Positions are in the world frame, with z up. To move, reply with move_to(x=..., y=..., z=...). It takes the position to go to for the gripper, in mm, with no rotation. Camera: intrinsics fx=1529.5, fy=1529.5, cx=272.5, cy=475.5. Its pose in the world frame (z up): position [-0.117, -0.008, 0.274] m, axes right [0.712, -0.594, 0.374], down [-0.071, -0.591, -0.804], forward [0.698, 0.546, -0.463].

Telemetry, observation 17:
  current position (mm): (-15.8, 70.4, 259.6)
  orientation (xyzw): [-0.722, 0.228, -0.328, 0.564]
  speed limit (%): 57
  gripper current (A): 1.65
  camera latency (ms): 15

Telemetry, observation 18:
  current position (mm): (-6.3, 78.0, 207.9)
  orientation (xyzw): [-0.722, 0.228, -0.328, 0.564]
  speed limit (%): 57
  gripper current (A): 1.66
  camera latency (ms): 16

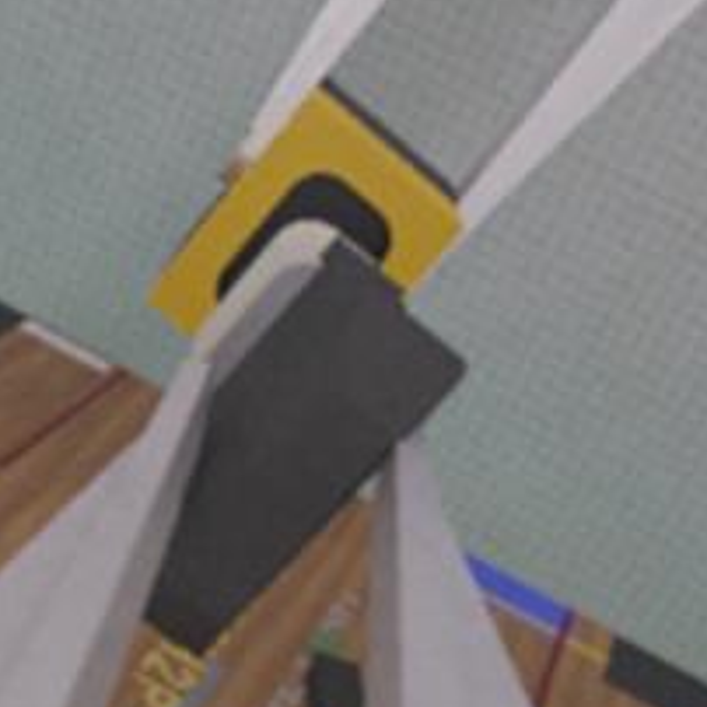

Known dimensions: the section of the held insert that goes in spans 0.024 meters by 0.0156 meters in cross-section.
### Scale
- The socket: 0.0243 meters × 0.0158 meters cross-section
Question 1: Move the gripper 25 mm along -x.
move_to(x=-31.3, y=78.0, z=207.9)
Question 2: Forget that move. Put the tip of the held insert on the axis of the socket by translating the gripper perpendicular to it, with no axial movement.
move_to(x=-6.3, y=78.4, z=210.3)
